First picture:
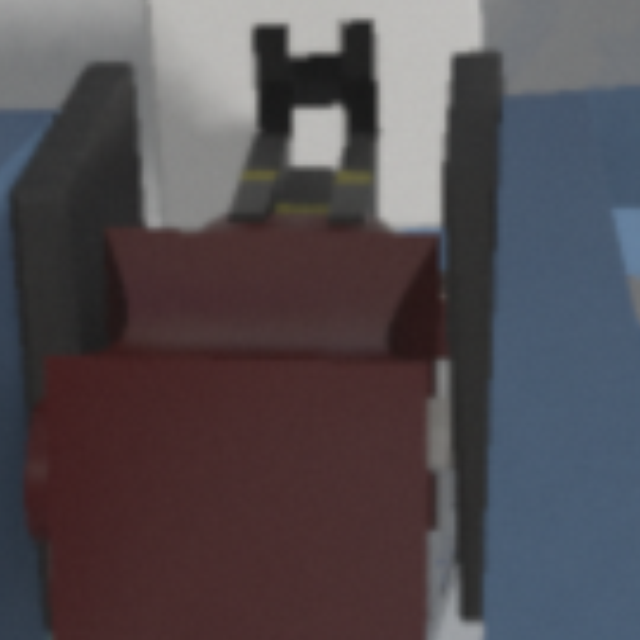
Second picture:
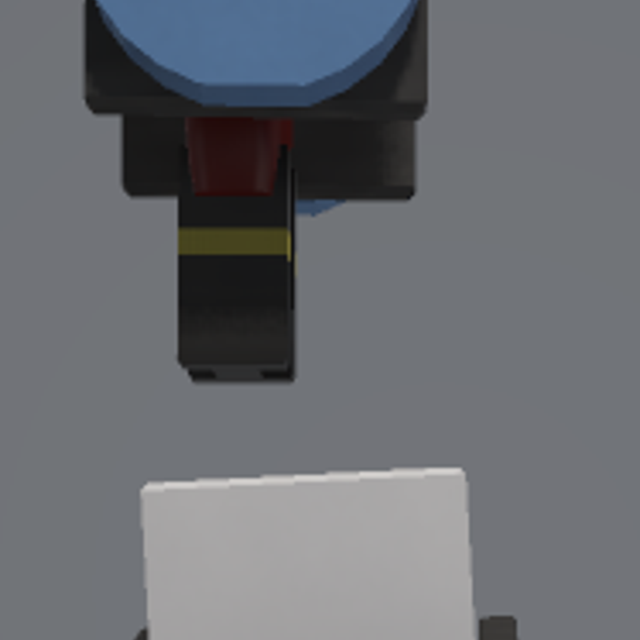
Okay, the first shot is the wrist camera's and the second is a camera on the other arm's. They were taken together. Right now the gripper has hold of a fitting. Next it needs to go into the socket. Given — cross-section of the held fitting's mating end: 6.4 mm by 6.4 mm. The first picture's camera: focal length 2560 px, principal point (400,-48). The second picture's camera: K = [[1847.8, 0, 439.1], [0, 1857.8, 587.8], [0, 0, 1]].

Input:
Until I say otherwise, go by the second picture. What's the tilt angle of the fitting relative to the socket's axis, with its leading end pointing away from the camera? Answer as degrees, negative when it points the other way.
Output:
-4
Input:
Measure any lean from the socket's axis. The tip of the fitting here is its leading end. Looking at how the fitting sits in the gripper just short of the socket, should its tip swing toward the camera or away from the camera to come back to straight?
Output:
Its tip should swing 4° away from the camera.
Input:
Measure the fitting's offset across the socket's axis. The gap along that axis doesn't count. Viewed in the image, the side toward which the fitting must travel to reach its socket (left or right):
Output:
Right
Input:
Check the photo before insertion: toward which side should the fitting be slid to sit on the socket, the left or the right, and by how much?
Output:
The right, 4 mm
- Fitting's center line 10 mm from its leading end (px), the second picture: (239,210)
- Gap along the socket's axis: 7 mm
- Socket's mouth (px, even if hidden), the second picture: (306,483)
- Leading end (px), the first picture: (317,192)
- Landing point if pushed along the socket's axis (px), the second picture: (244,486)
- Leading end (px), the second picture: (237,374)
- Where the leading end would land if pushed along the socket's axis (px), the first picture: (317,146)
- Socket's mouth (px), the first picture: (316,80)
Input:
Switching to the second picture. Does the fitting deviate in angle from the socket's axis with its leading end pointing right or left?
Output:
Left
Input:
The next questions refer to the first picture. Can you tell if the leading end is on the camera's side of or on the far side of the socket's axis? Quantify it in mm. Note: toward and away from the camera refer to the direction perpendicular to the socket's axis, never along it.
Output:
Far side, 4 mm
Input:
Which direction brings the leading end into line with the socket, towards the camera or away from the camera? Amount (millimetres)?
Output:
Towards, 4 mm
